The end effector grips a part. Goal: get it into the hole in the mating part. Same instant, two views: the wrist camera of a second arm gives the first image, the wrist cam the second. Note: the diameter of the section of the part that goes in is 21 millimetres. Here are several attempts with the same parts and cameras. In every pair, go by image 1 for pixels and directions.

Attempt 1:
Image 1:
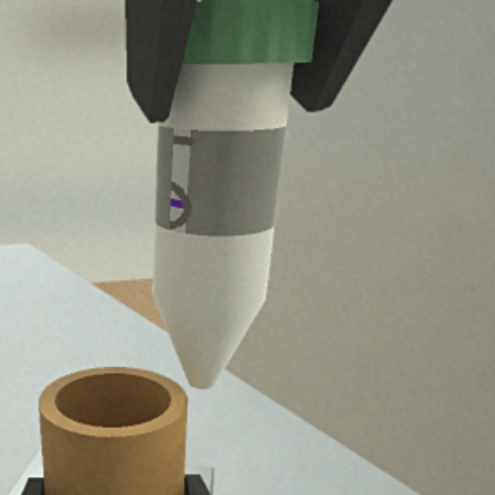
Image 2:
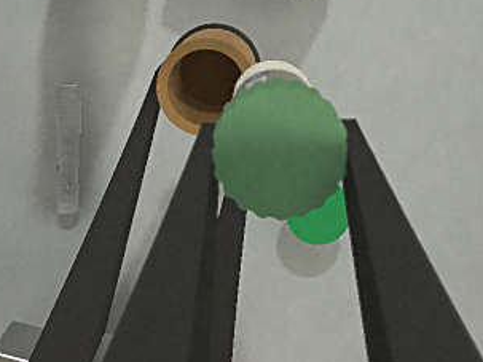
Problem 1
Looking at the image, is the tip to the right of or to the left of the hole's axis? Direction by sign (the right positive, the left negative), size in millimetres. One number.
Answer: 17.4
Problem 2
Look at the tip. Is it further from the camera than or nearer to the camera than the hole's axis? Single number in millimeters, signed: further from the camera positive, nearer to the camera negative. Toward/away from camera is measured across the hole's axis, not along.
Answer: 7.0

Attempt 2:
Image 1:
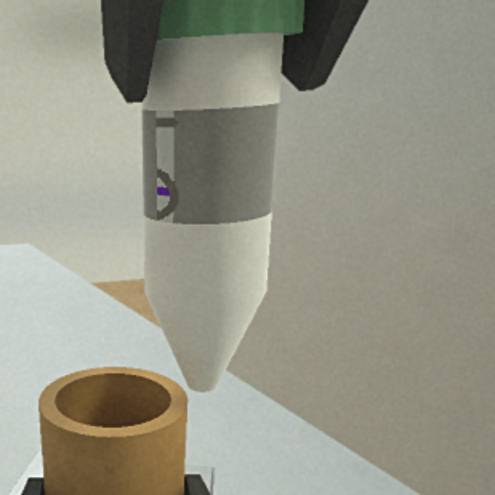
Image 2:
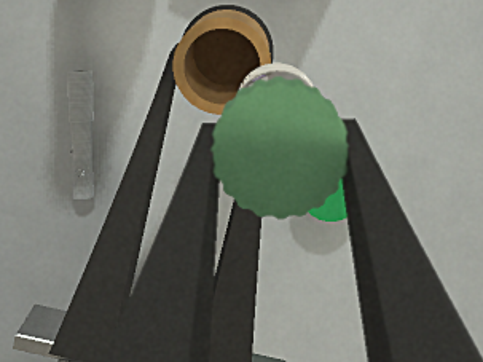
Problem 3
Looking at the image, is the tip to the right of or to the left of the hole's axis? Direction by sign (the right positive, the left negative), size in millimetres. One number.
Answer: 17.0
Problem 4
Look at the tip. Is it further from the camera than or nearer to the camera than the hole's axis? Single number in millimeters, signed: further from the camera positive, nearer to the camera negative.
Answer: -1.0

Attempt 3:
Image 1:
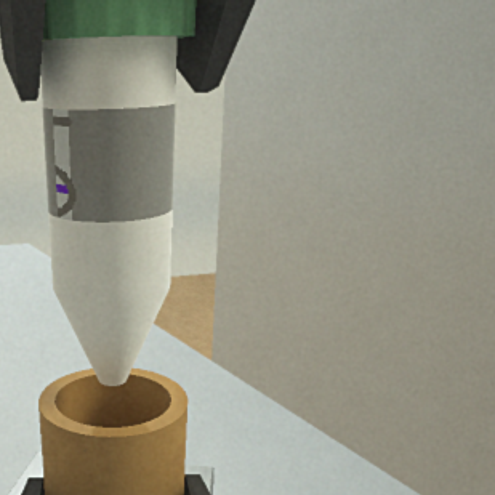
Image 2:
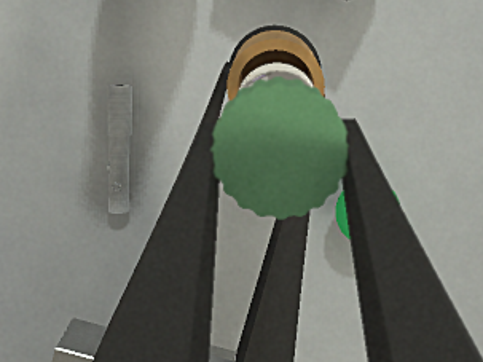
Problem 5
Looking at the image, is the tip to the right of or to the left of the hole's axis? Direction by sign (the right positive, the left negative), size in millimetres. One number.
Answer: 0.0
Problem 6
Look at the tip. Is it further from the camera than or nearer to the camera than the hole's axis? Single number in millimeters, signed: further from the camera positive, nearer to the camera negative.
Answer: 0.0
